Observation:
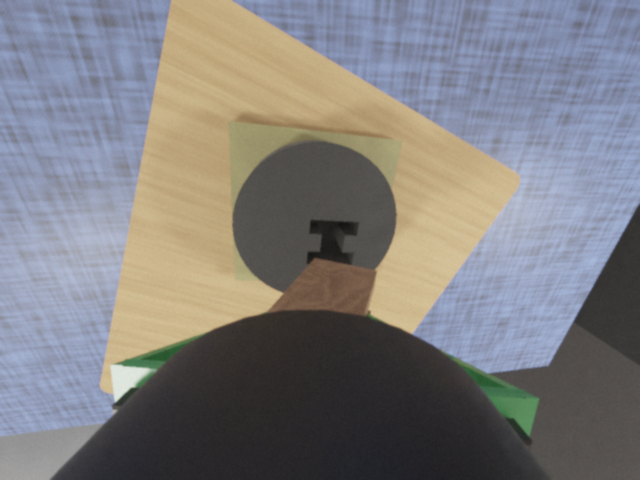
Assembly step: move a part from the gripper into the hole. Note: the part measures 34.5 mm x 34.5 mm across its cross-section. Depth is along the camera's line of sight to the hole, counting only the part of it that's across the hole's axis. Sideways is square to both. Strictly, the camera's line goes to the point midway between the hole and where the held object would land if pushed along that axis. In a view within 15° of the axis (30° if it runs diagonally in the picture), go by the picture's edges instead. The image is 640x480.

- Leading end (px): [342, 291]
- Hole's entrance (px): [332, 243]
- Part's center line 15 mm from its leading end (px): [334, 306]
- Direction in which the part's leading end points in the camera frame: [0.34, -0.33, 0.88]
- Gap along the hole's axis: 53 mm
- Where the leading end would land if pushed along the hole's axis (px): [326, 250]
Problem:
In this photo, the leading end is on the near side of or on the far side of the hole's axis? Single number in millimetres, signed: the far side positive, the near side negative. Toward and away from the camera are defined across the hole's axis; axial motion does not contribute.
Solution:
3
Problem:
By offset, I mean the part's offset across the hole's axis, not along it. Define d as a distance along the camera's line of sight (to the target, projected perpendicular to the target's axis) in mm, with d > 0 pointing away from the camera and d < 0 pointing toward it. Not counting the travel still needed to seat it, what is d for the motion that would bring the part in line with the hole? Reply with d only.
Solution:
-3
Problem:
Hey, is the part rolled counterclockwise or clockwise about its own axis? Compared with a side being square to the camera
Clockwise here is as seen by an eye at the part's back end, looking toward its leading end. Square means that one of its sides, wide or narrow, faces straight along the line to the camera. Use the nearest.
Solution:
Counterclockwise
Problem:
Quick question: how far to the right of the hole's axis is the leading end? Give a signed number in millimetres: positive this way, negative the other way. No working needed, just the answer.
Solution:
-6
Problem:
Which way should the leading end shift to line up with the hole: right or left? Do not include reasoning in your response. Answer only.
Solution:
Right
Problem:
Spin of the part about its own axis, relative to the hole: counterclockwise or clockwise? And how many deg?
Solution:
Counterclockwise, 3°
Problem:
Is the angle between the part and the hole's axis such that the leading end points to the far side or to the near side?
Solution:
Far side
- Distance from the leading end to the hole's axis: 7 mm
